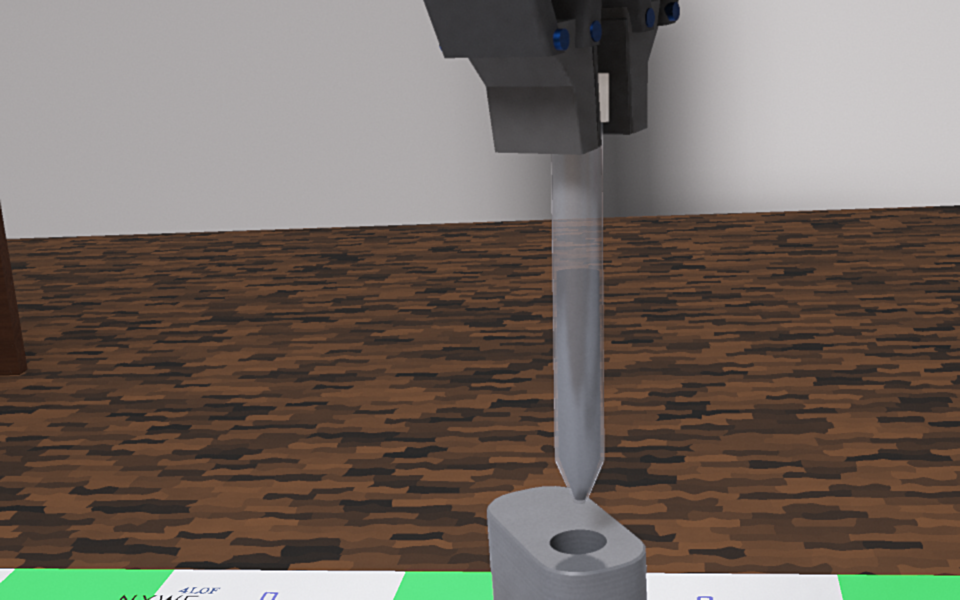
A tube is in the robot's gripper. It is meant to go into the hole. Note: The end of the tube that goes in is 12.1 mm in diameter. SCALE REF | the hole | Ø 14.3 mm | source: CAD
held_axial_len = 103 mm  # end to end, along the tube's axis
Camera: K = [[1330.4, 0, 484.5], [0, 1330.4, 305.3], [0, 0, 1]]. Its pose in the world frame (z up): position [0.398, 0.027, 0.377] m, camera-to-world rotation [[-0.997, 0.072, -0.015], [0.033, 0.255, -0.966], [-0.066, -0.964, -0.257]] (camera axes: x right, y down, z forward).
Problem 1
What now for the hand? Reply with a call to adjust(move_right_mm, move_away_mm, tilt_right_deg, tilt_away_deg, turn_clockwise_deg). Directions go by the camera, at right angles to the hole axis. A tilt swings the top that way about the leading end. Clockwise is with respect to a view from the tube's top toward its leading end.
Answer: adjust(-1.0, 0.3, -2, -5, 0)

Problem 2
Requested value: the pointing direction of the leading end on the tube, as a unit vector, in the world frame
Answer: [0.05, 0.09, -0.99]

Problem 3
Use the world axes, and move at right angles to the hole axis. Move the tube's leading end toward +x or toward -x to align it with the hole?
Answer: +x

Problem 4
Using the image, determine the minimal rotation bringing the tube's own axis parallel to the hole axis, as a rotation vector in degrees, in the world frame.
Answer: [-5, 3, 0]

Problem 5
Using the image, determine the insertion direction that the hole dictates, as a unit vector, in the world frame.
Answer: [0.00, 0.00, -1.00]

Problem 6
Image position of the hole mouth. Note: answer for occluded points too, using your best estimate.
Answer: (578, 541)

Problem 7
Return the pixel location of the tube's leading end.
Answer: (580, 502)

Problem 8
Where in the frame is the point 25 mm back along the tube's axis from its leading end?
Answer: (579, 402)

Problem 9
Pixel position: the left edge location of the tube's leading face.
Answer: (573, 502)

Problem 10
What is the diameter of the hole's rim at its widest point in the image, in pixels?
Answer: 58

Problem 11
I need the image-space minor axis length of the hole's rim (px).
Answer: 25

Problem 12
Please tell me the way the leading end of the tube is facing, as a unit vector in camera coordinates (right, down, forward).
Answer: [0.02, 0.99, 0.17]

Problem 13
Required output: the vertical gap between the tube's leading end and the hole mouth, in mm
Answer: 10.7

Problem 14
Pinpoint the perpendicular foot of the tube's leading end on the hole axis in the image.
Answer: (576, 501)

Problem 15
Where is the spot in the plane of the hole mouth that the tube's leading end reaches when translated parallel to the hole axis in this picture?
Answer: (582, 542)

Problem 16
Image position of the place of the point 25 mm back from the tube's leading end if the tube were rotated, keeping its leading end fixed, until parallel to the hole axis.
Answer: (575, 405)
